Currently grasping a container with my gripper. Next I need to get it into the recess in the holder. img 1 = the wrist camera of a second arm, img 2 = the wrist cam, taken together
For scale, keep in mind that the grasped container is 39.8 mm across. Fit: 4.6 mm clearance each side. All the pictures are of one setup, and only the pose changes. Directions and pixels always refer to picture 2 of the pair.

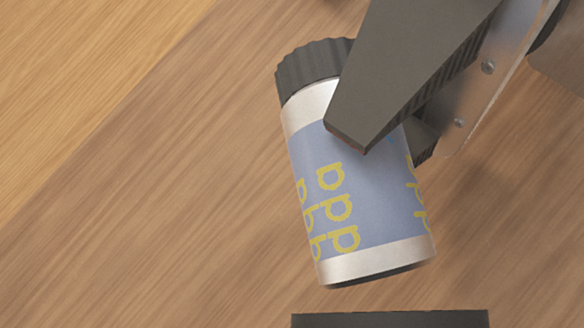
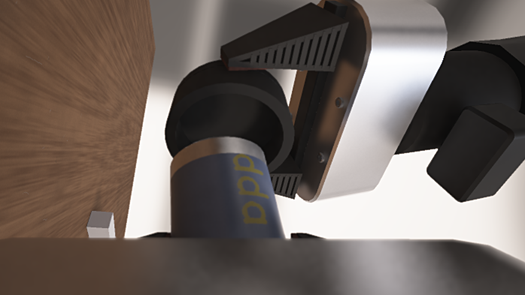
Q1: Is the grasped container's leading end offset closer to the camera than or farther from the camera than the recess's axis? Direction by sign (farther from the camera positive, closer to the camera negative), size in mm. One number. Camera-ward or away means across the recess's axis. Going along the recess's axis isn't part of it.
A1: 3

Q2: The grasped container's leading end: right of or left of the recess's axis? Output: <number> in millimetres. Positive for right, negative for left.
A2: -5
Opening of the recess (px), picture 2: (229, 139)
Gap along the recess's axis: 12 mm

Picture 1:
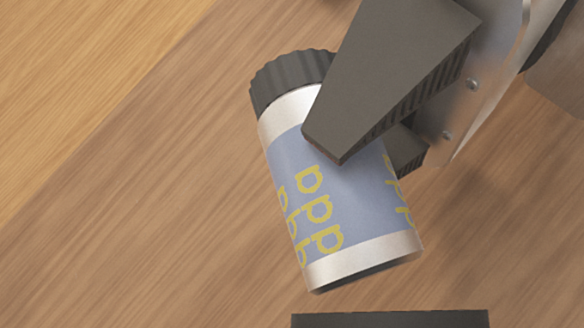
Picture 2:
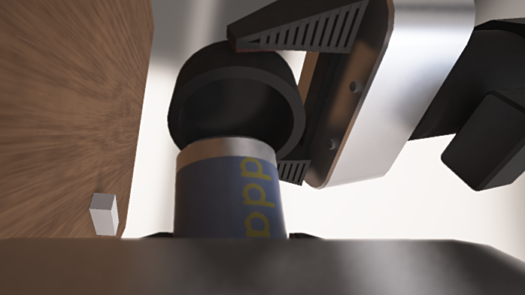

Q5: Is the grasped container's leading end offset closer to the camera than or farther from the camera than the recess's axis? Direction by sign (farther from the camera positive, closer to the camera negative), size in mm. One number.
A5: 6

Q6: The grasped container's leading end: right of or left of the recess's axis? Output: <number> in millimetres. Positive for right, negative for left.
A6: -4
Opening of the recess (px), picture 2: (236, 126)
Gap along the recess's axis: 11 mm

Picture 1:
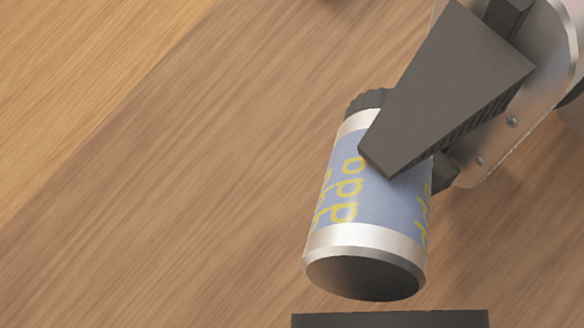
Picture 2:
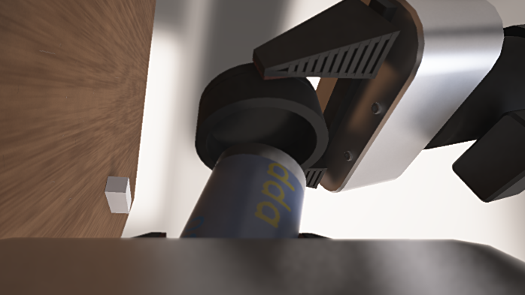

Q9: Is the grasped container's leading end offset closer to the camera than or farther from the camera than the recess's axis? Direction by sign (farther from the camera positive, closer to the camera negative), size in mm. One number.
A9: 8

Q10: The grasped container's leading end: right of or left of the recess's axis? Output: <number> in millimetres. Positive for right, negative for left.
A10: -1
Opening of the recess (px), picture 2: (261, 146)
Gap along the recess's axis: 9 mm

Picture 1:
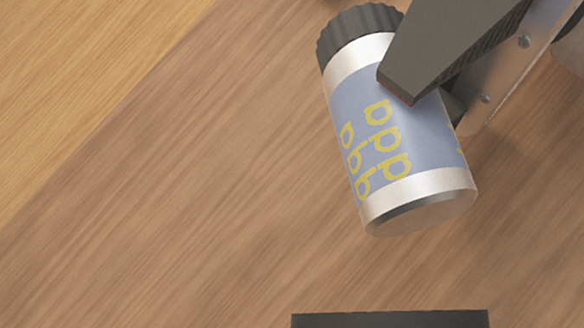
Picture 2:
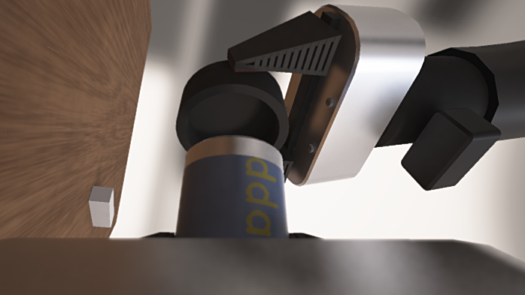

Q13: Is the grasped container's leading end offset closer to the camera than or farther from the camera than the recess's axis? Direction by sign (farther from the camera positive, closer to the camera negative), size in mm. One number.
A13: -12

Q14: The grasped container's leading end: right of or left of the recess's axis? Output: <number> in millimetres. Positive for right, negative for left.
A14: 1
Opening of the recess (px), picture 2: (232, 131)
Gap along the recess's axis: 29 mm

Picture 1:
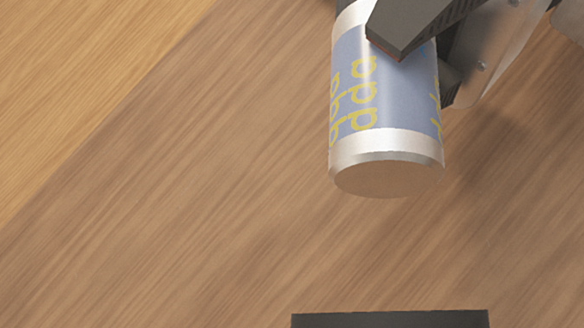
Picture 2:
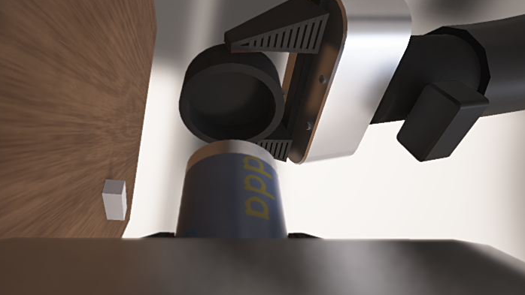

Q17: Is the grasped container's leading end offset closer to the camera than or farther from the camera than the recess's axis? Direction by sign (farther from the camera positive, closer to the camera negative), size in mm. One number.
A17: 0

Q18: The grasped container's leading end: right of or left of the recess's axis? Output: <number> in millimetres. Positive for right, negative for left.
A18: 0
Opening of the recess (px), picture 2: (231, 110)
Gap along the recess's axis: 43 mm

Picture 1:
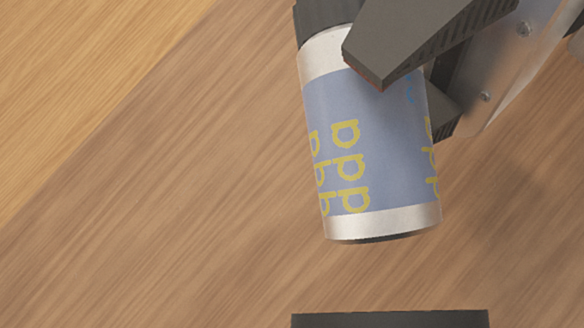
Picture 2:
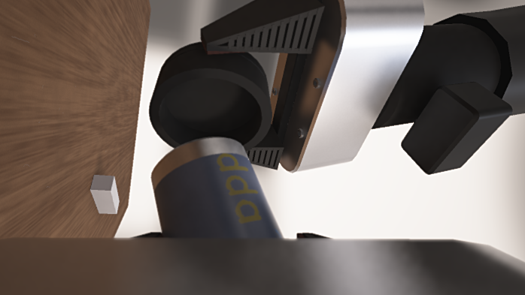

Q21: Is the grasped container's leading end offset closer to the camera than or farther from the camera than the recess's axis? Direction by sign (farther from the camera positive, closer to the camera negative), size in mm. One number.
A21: 1

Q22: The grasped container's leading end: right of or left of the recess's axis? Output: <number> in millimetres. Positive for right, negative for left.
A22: -4
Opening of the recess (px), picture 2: (210, 119)
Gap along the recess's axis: 26 mm
